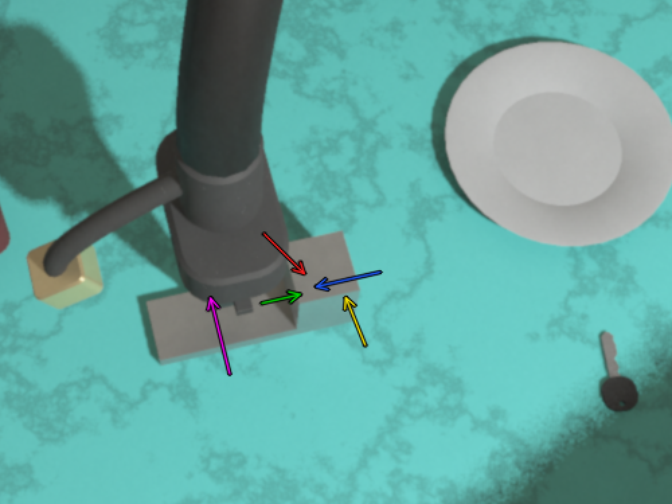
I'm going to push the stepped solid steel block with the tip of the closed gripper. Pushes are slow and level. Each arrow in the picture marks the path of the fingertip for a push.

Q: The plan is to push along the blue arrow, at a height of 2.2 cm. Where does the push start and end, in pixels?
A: From (380, 272) to (316, 286)

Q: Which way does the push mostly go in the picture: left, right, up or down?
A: left

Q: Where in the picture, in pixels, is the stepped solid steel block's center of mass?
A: (288, 294)

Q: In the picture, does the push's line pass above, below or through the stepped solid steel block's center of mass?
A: Through it

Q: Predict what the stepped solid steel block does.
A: It slides along with almost no turn.
